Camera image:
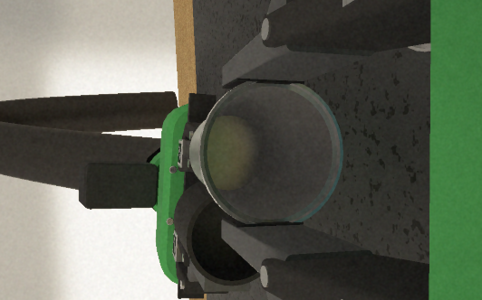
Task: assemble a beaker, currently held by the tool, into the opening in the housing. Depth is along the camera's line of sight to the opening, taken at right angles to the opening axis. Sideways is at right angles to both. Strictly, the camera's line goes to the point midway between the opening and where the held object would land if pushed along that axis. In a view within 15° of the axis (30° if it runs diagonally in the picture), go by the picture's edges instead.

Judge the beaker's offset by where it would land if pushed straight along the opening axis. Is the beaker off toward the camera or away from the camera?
toward the camera

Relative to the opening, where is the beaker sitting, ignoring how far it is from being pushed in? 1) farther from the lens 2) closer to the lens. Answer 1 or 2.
2

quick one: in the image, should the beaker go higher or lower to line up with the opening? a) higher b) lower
b

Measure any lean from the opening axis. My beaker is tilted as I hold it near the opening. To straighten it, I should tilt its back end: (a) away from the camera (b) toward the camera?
b

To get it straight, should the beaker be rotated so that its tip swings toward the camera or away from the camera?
Away from the camera

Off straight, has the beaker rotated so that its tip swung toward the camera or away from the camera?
Toward the camera

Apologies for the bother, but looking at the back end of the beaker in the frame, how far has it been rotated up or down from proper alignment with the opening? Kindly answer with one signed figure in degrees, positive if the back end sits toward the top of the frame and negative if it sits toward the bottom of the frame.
+3°

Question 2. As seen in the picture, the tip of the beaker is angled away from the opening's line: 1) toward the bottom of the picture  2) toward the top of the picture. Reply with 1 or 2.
1
